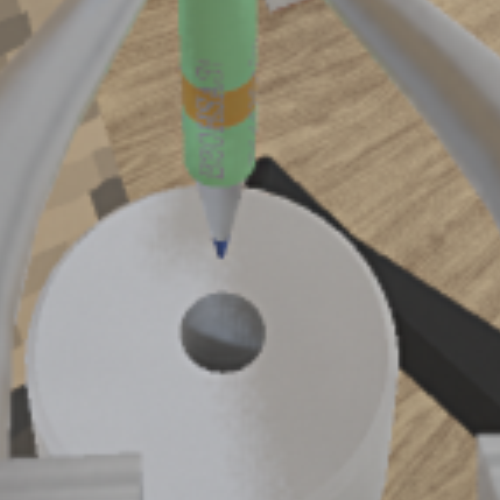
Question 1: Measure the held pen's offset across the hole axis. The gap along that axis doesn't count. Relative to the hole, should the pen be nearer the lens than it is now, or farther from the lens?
Farther
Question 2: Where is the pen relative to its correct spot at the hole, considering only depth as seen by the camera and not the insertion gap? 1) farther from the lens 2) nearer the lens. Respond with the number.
2
